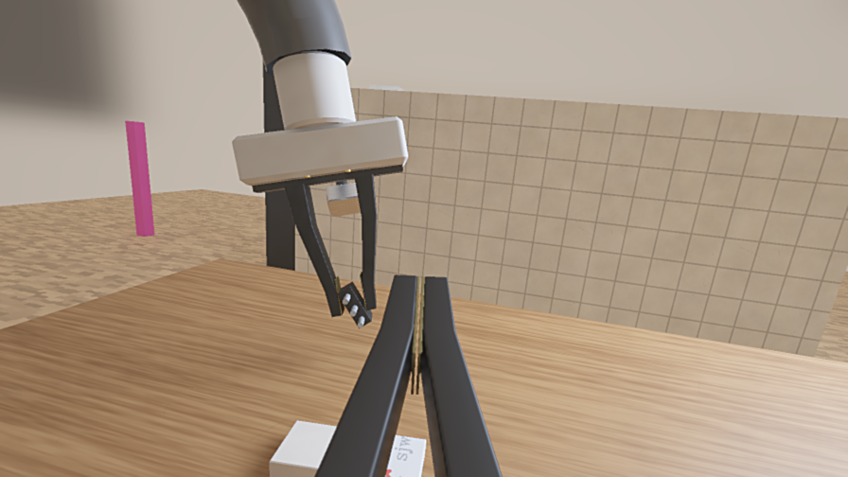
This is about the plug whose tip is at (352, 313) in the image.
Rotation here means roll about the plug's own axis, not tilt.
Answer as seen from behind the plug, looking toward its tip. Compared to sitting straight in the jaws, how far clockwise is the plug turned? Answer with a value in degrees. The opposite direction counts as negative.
21

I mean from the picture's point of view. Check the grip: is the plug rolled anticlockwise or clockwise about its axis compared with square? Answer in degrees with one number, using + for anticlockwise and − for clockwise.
21

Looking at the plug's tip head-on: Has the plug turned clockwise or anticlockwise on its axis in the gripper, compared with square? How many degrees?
21° anticlockwise

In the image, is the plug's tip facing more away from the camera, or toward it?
Toward
